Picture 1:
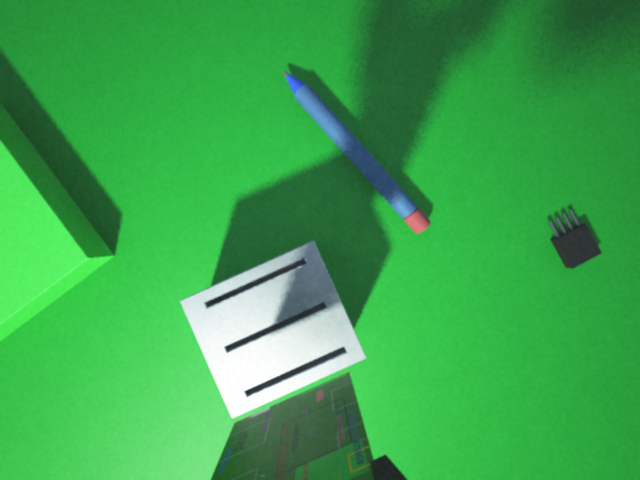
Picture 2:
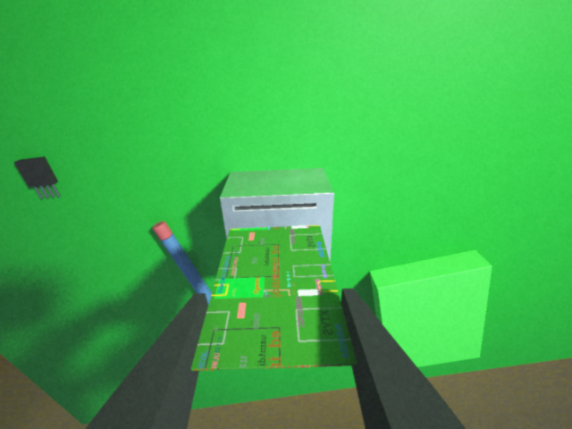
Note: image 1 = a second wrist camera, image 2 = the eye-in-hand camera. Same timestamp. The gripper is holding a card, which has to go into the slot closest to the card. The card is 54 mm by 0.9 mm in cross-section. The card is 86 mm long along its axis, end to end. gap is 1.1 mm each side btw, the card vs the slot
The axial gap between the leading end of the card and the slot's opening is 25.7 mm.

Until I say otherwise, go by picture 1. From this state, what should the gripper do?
It's lined up and straight, so push it straight in.
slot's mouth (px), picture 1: (295, 371)
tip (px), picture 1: (292, 397)
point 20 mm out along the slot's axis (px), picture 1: (293, 391)
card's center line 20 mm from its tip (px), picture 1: (288, 426)
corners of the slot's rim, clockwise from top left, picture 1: (244, 391), (344, 346), (346, 352), (246, 396)
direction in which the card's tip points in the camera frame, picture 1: [0.01, 0.00, 1.00]
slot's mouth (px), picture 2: (274, 207)
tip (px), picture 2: (274, 227)
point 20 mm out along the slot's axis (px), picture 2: (274, 222)
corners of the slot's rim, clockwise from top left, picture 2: (233, 206), (316, 203), (316, 207), (233, 210)
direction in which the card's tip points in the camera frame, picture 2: [0.00, -0.48, 0.88]
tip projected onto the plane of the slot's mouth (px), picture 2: (274, 207)
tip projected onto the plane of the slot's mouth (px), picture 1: (295, 371)
